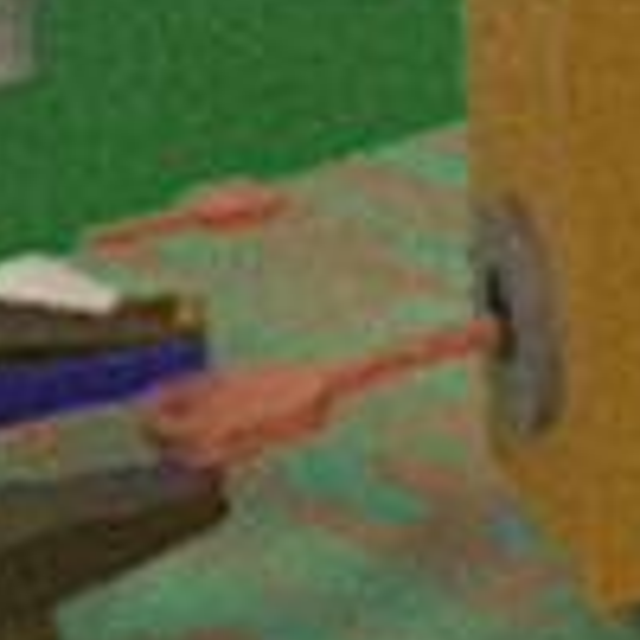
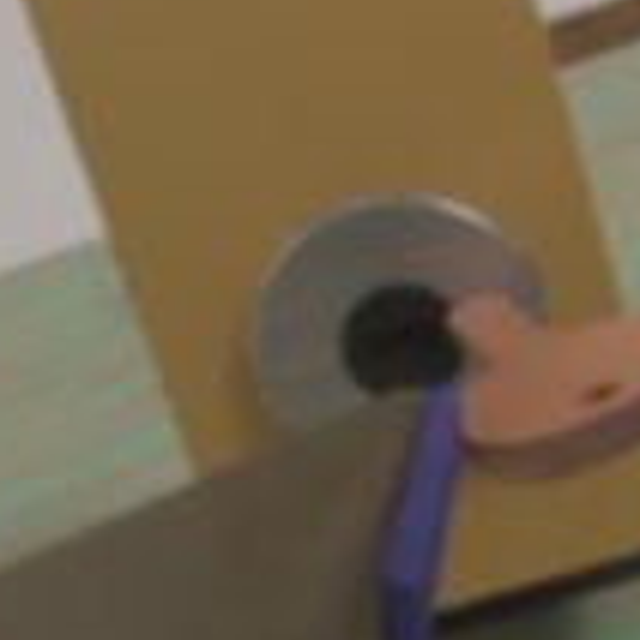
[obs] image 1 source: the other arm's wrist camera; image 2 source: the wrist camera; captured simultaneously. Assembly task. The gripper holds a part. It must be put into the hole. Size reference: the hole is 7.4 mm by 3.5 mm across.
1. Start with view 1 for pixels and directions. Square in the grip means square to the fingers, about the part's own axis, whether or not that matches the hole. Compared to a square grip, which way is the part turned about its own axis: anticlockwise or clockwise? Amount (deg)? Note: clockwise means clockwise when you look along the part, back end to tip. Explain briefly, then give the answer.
Across its tip, its midline runs from (496, 317) to (499, 339)
Square in the fingers, that would run from (498, 319) to (496, 337)
So it's rolled about 21° anticlockwise
=> Anticlockwise, 21 degrees
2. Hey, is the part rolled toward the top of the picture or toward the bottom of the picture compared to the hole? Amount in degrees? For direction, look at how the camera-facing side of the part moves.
Up, 5 degrees
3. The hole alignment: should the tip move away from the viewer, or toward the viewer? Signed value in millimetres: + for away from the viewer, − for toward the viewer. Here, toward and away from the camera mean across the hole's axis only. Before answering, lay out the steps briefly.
View 1: tip at (497, 328), hole at (500, 315)
View 2: tip at (475, 312), hole at (403, 343)
Let g be the gap along the axis, d the offset away from view 1's camera, and s the offset downward in view 1
s ≈ 1.5 mm
In view 1 it looks 0.5 mm out along the axis: 0.97 g + 0.23 d = 0.5
In view 2 it looks 6.7 mm across the axis (right is positive): -0.71 d + 0.7 s = 6.7
Solving: g = 2.4 mm, d = -8.0 mm
=> 8.0
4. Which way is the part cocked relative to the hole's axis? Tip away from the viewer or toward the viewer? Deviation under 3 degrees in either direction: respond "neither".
Away
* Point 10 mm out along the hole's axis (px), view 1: (420, 328)
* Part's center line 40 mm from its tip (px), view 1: (181, 424)
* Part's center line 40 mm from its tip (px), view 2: (607, 414)
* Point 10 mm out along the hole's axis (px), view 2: (401, 373)
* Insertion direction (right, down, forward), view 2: [-0.09, -0.25, 0.97]
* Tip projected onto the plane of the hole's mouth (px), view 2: (474, 305)
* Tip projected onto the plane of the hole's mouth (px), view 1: (517, 325)
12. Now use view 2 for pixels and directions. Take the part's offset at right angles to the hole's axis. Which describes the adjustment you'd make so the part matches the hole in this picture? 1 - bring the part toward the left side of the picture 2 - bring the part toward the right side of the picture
1
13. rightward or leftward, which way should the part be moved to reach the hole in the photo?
leftward
